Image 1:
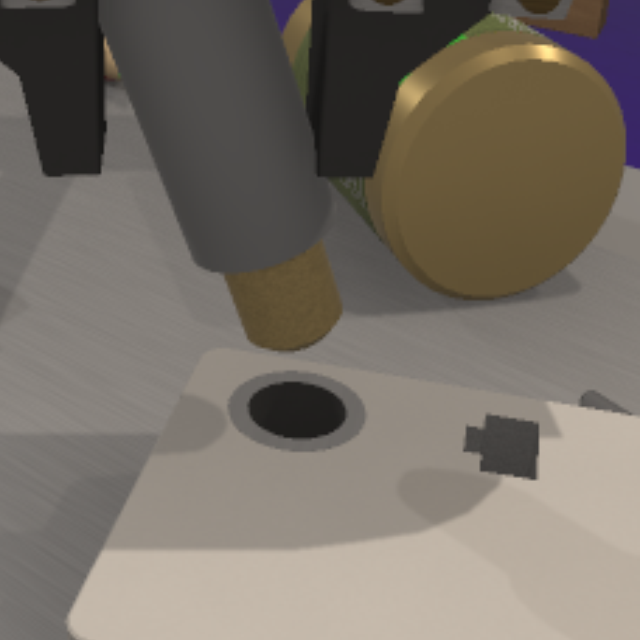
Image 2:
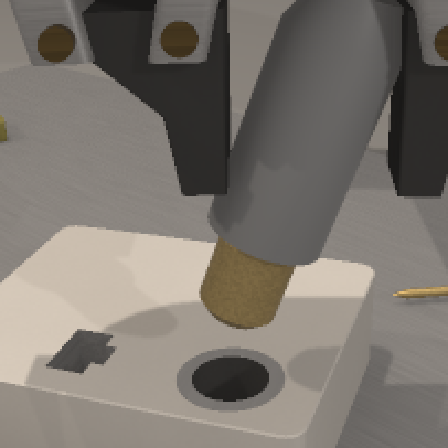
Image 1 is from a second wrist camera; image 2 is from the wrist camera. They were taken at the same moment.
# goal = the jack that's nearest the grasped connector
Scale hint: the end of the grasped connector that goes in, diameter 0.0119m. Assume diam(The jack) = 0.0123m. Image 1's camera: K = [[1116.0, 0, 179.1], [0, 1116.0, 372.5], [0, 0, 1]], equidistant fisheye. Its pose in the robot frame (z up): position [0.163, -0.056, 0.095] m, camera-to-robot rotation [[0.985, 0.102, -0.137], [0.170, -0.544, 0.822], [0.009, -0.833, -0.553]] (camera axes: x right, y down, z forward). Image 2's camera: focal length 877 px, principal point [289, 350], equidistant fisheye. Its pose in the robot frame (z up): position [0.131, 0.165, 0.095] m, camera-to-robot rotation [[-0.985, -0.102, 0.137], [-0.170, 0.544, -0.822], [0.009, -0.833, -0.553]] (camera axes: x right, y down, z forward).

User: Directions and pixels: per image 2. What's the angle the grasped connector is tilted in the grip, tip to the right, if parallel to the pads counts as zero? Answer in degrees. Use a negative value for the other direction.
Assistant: -20
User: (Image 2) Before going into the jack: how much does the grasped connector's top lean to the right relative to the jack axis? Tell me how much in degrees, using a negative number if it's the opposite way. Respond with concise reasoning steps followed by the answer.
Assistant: Tip at [233, 312]
30 mm back along its center line: [304, 133]
If it were straight, that would be at [228, 121]
The difference has a component of 75.6 px to the right
At about 7.44 px/mm, that's 75.6 / 7.44 = 10.2 mm
Its top leans asin(10.2 / 30) = 20° that way, so its tip points to the left
=> 20
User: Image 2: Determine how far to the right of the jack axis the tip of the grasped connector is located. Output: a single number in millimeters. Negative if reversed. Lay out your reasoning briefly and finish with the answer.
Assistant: Tip at [233, 312], jack at [230, 378]
Gap along the axis ≈ 11.7 mm
Pushed straight in, it lands at [235, 376]
Its miss has a component of 4.8 px to the right
Scale that way ≈ 6.37 px/mm
Offset = 4.8 / 6.37 = 0.8 mm
=> 0.8
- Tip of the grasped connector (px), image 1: [298, 330]
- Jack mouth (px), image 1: [297, 409]
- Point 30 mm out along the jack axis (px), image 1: [314, 186]
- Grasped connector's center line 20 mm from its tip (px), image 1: [246, 183]
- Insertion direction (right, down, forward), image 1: [-0.01, 0.83, 0.55]
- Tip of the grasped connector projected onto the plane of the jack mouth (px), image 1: [291, 411]
